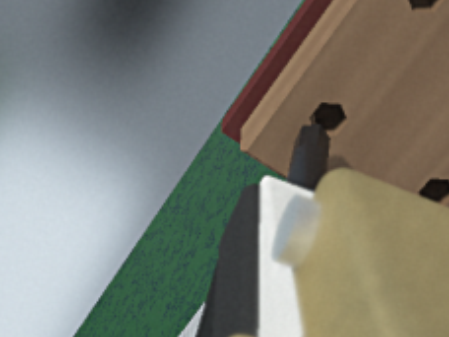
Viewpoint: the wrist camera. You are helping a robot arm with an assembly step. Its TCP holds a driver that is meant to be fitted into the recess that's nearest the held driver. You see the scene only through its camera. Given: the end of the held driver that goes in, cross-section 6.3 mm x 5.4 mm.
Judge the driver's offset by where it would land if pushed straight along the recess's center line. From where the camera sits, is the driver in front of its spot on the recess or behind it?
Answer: behind

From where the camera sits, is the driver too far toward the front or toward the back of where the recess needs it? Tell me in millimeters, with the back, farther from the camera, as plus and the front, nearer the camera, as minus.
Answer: +1.7 mm

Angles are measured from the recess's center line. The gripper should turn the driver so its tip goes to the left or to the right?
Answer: So the tip goes to the left.

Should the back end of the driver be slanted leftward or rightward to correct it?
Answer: It should be slanted rightward.

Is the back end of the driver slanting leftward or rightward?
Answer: It slants leftward.

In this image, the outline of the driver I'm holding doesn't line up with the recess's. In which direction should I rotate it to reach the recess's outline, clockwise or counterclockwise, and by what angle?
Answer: Clockwise, 12.1°.

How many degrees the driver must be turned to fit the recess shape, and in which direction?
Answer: 12.1° clockwise

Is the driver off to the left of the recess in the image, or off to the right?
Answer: It's off to the left.

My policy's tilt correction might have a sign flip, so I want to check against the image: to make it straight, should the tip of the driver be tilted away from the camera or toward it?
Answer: The tip should be tilted toward the camera.

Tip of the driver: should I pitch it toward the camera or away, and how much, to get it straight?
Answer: Toward, 3.5°
